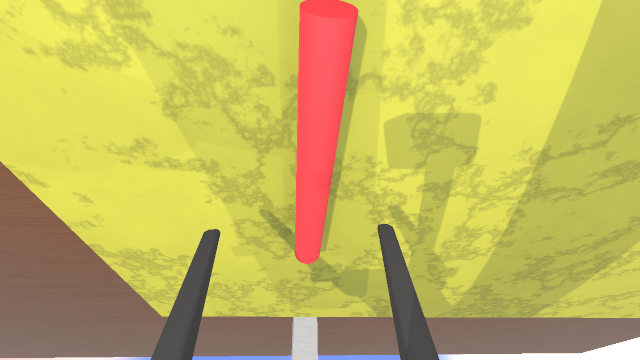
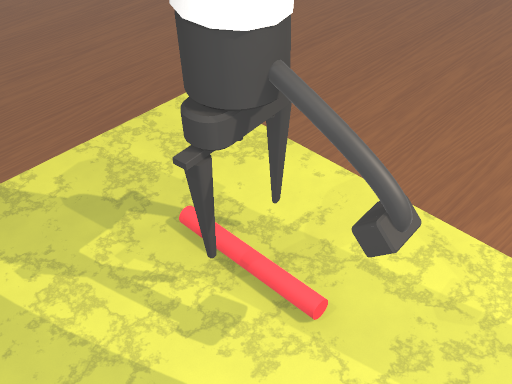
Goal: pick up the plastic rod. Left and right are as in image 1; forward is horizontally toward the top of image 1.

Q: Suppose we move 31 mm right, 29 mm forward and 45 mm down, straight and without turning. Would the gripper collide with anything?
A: Yes.
